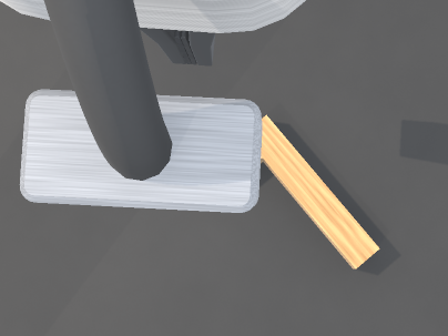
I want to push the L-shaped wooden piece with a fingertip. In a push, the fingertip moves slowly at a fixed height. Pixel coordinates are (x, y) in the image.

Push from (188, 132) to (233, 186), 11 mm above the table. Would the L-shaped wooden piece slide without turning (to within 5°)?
No
